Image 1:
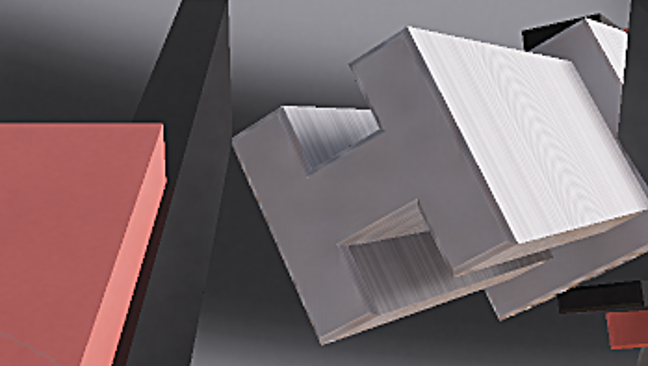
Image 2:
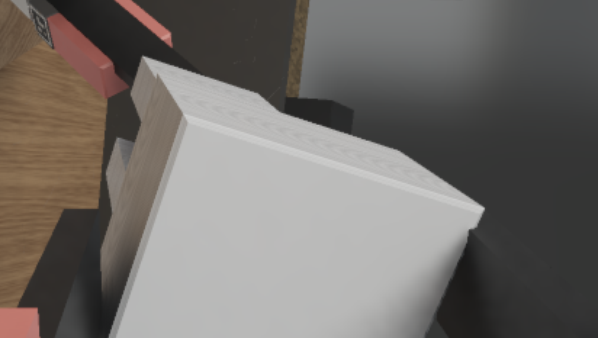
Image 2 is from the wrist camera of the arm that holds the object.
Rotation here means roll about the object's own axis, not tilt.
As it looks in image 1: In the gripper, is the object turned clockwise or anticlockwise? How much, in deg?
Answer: anticlockwise, 19°
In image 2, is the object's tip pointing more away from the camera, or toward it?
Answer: away
